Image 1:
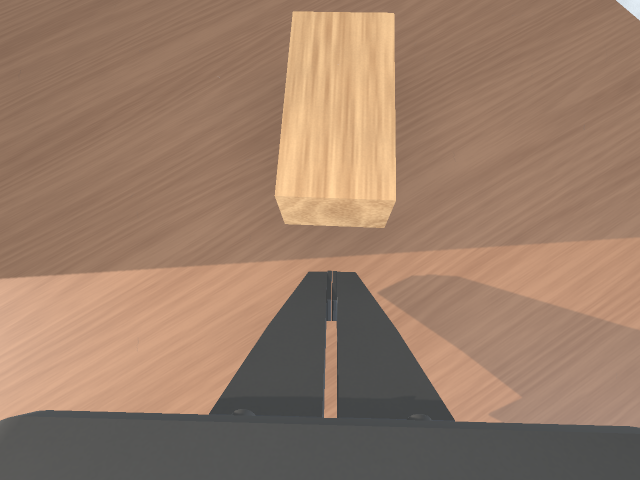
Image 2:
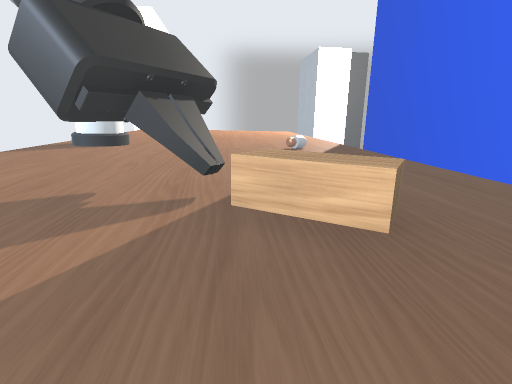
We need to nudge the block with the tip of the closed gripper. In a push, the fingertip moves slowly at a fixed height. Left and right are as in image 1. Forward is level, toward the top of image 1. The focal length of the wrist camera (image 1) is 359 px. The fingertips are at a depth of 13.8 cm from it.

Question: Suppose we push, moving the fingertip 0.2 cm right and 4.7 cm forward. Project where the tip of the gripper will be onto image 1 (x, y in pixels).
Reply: (335, 171)

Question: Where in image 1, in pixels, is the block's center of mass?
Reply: (338, 120)

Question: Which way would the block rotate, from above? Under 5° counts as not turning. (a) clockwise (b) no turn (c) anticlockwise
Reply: b

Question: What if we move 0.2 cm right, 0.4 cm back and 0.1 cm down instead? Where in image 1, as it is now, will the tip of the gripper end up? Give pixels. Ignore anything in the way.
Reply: (337, 292)
